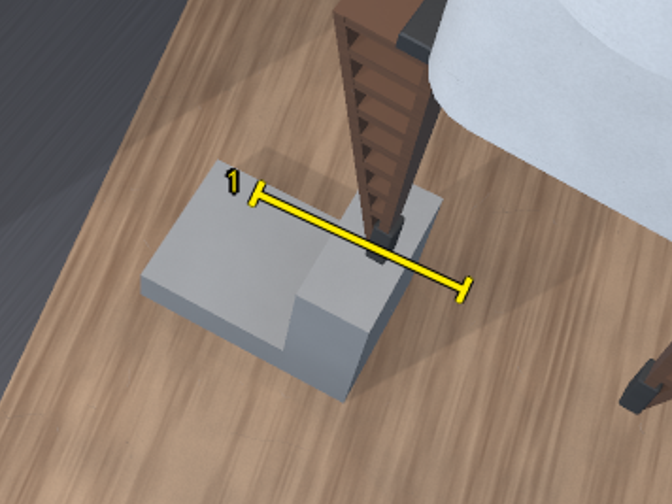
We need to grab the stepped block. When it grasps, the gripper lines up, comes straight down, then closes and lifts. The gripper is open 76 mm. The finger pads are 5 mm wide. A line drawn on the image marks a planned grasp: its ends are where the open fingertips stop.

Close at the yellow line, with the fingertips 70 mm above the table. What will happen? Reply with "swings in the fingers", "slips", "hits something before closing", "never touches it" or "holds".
never touches it
